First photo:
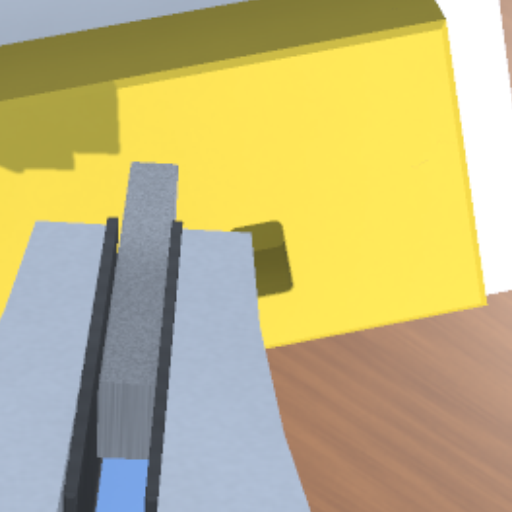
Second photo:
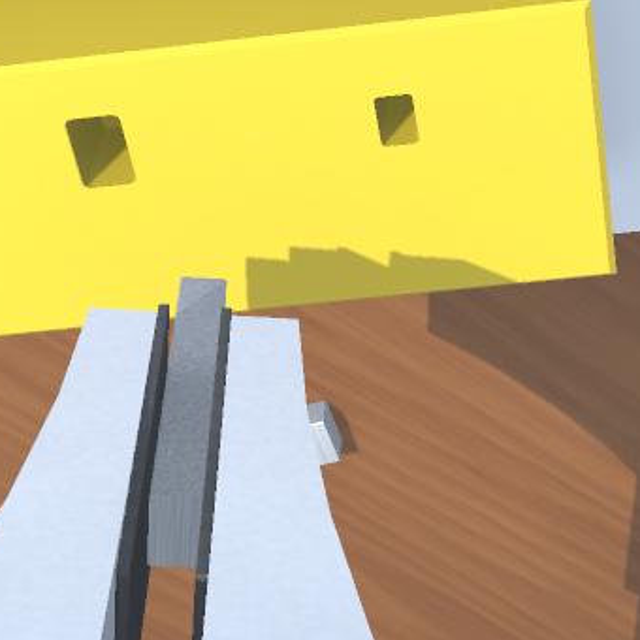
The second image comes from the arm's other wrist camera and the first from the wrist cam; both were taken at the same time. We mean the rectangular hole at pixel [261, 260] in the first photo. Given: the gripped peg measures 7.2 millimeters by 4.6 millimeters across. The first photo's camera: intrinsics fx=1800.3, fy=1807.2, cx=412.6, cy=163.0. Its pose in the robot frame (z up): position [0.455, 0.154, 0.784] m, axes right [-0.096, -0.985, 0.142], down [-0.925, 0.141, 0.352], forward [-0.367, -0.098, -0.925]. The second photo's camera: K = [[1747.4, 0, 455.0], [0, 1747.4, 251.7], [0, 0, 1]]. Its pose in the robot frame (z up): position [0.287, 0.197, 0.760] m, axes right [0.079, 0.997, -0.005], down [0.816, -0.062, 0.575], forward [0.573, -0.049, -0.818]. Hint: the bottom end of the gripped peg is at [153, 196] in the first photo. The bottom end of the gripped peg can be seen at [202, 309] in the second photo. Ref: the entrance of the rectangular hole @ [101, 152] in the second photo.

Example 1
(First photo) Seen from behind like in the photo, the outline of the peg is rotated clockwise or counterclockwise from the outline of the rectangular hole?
clockwise
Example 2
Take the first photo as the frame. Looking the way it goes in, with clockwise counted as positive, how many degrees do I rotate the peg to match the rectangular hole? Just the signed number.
-13.6
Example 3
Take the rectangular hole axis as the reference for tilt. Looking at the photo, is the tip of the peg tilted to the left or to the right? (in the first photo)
To the right.
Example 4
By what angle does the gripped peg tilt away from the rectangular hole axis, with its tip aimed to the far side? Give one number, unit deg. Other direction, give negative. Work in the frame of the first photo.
-7.0
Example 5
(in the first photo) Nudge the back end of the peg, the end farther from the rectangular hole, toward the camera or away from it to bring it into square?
Toward the camera
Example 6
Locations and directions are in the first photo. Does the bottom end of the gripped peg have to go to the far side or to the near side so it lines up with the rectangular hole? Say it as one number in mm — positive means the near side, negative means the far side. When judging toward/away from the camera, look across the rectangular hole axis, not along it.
-12.5
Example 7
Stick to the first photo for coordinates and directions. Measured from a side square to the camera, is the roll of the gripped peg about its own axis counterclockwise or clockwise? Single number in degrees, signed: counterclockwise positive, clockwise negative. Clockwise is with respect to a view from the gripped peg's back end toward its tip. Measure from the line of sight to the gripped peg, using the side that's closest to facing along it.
3.7
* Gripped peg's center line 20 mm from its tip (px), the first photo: [140, 307]
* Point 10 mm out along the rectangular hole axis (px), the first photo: [267, 300]
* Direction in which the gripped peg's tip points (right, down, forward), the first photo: [-0.07, -0.47, 0.88]
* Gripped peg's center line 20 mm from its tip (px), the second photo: [189, 419]
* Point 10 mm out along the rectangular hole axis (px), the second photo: [83, 207]
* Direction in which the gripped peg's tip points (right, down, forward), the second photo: [-0.07, -0.47, 0.88]
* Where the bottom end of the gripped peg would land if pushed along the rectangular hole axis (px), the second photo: [214, 251]
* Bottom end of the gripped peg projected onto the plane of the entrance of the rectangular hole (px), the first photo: [152, 159]
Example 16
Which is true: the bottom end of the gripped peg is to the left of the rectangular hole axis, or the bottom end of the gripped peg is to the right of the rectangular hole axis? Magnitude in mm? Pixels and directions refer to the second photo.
13.7 mm right
